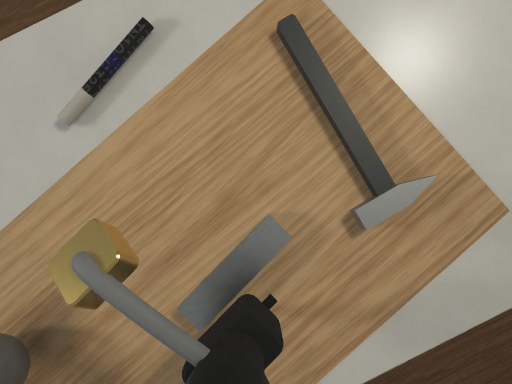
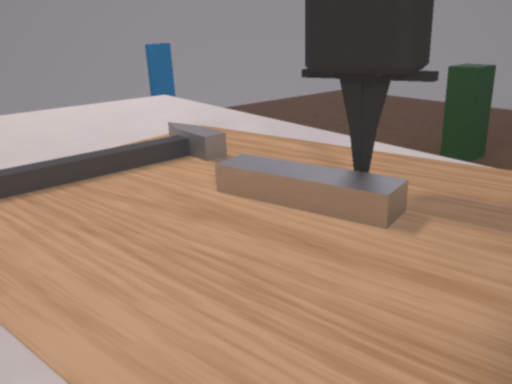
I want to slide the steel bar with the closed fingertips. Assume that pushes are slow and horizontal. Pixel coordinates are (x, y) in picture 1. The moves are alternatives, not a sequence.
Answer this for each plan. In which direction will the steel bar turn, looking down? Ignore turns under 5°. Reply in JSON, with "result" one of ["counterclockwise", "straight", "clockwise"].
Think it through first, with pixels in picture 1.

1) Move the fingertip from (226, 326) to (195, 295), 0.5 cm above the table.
Center of mass: (235, 271)
Looking along the push, its line passes 5.0 cm left of the center of mass.
Pushing on the left turns it clockwise.
Answer: {"result": "clockwise"}

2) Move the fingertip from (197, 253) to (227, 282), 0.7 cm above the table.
Center of mass: (235, 271)
Looking along the push, its line passes 1.6 cm right of the center of mass.
Pushing on the right turns it counterclockwise.
Answer: {"result": "counterclockwise"}

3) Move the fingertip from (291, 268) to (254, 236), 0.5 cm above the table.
Center of mass: (235, 271)
Looking along the push, its line passes 4.0 cm right of the center of mass.
Pushing on the right turns it counterclockwise.
Answer: {"result": "counterclockwise"}

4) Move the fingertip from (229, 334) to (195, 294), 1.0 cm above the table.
Center of mass: (235, 271)
Looking along the push, its line passes 4.8 cm left of the center of mass.
Pushing on the left turns it clockwise.
Answer: {"result": "clockwise"}

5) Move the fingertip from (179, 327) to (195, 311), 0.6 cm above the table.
Center of mass: (235, 271)
The line of the push goes through the center of mass.
That leaves almost no lever to turn it.
Answer: {"result": "straight"}

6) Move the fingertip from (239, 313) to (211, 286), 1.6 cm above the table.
Center of mass: (235, 271)
Looking along the push, its line passes 2.8 cm left of the center of mass.
Pushing on the left turns it clockwise.
Answer: {"result": "clockwise"}
